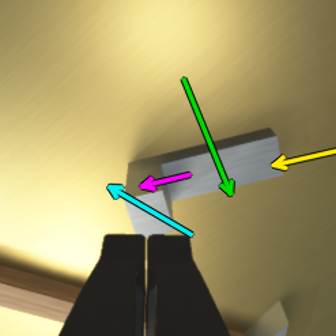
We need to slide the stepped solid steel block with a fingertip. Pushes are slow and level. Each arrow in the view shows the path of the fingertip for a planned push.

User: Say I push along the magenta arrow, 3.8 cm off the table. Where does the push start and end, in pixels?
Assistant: From (189, 174) to (142, 186)

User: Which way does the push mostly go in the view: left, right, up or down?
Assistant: left

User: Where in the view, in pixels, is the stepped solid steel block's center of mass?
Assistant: (186, 178)

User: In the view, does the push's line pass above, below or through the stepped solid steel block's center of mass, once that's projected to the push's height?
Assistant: Above it

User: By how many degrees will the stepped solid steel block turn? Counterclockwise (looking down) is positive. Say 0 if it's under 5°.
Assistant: 12
